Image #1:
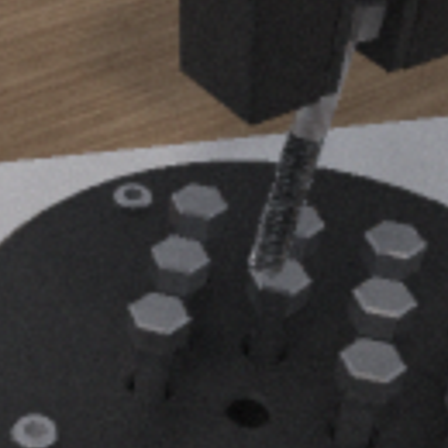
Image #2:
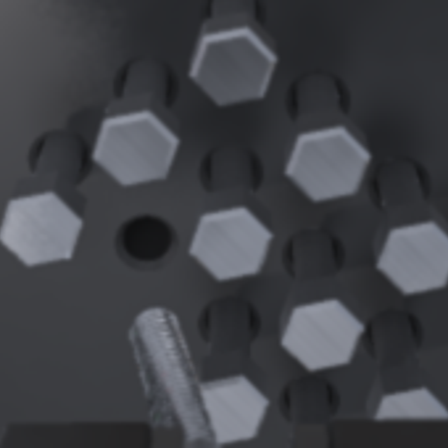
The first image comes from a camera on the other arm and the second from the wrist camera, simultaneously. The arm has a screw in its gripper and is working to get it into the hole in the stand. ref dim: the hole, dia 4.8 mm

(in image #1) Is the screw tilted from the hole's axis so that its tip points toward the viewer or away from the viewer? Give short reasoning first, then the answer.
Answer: Tip at (265, 268)
10 mm back along its center line: (290, 188)
If it were straight, that would be at (278, 197)
The difference has a component of 12.5 px away from the viewer
At about 5.66 px/mm, that's 12.5 / 5.66 = 2.2 mm
Its tail end leans asin(2.2 / 10) = 13° that way, so its tip points toward the viewer
Answer: Toward
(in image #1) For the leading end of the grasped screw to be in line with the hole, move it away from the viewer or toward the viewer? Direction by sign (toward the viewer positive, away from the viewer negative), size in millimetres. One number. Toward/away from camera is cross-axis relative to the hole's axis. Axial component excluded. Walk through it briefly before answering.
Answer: Image #1: tip at (265, 268), hole at (248, 409)
Image #2: tip at (154, 330), hole at (146, 243)
Let g be the gap along the axis, d the offset away from image #1's camera, and s the offset to the right in image #1
s ≈ -1.3 mm
In image #1 it looks 15.7 mm out along the axis: 0.7 g + 0.72 d = 15.7
In image #2 it looks 6.4 mm out along the axis: 0.53 g - 0.67 d + 0.52 s = 6.4
Solving: g = 18.4 mm, d = 4.0 mm
Answer: 4.0
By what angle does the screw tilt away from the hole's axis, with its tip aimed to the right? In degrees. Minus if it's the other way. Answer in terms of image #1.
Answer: -6
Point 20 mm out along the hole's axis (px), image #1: (274, 283)
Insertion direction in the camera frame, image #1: [0.04, 0.73, 0.68]
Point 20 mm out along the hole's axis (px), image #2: (128, 385)
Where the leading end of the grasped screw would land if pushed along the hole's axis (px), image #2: (167, 207)
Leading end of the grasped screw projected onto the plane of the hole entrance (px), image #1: (242, 383)
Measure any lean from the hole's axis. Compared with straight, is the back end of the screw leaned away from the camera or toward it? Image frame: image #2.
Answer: Toward the camera
